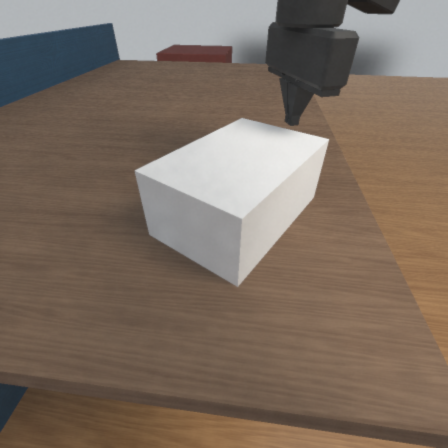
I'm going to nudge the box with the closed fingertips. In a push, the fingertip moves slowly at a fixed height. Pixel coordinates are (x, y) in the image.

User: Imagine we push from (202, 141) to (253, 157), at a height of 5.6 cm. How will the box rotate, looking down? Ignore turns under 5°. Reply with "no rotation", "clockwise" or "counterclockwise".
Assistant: clockwise

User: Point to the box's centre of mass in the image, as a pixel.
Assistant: (240, 186)
